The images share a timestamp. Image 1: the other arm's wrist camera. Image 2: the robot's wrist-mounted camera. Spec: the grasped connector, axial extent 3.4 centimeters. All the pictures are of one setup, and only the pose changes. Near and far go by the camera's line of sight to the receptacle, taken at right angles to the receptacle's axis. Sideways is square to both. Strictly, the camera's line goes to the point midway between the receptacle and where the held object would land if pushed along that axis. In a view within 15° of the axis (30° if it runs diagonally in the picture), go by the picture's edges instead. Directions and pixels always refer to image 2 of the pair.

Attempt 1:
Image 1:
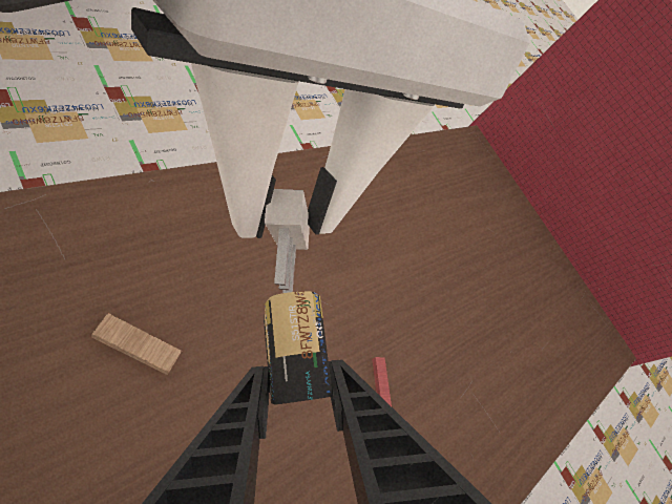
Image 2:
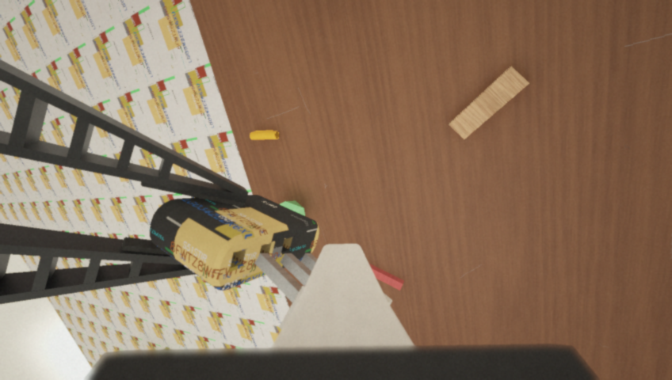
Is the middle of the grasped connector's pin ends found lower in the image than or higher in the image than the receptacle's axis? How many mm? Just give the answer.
higher, 1.5 mm
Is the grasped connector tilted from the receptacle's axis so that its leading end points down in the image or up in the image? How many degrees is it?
up, 12°
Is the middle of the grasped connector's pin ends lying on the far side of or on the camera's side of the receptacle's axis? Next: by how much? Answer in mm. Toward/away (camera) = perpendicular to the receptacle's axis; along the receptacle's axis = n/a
far side, 2.6 mm
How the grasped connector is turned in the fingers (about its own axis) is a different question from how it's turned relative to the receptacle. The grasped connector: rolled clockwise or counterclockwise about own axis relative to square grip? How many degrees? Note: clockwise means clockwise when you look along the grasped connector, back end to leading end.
clockwise, 33°
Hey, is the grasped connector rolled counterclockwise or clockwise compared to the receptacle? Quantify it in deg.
clockwise, 11°
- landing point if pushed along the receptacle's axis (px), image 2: [272, 250]
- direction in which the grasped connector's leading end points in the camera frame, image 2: [-0.71, -0.48, 0.51]

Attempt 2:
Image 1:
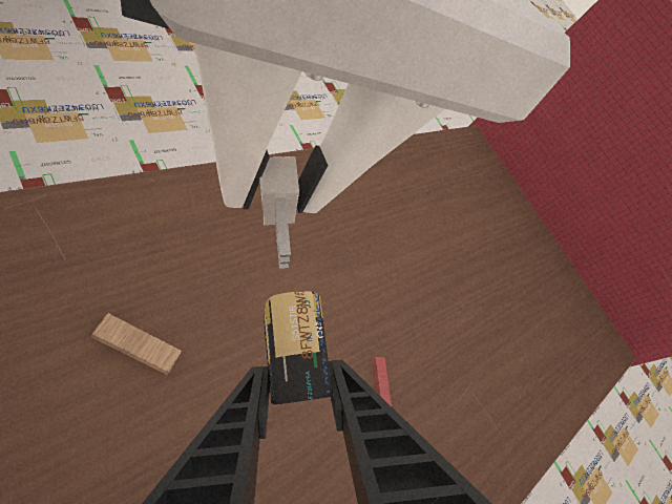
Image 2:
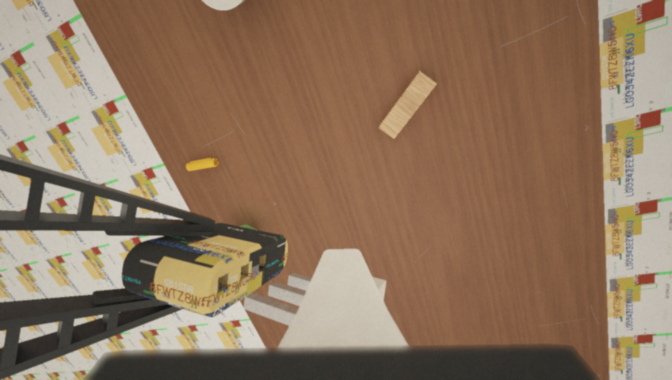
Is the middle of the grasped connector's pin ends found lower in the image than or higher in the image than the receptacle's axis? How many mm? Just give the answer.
lower, 3.1 mm
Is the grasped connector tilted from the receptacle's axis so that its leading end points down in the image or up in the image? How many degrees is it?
up, 3°
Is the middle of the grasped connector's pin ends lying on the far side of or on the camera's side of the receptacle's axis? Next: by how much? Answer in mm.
camera's side, 5.2 mm
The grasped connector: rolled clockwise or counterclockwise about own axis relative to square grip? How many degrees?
clockwise, 23°
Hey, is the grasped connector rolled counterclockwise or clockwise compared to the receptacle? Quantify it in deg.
clockwise, 3°
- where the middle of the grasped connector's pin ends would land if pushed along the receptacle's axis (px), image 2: [235, 279]
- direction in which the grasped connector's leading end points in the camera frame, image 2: [-0.91, -0.14, 0.39]

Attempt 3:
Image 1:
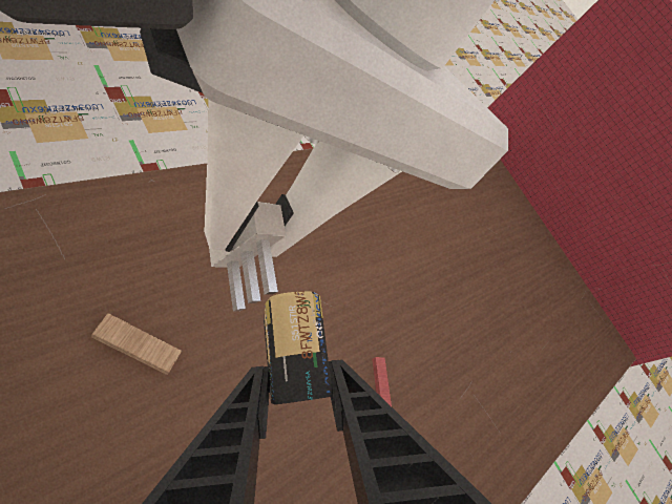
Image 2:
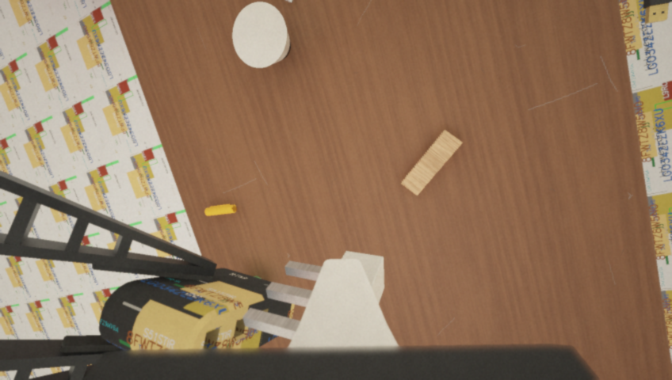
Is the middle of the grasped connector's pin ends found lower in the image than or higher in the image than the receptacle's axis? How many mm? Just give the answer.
higher, 13.3 mm
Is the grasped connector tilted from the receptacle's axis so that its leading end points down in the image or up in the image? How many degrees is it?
down, 4°
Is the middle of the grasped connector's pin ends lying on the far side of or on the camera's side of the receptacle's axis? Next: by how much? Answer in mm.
far side, 1.7 mm
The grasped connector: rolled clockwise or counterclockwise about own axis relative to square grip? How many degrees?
0°
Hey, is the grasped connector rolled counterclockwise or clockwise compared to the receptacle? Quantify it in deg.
counterclockwise, 31°
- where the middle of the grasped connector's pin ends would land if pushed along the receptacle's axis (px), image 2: [261, 287]
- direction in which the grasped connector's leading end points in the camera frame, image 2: [-0.93, -0.07, 0.37]
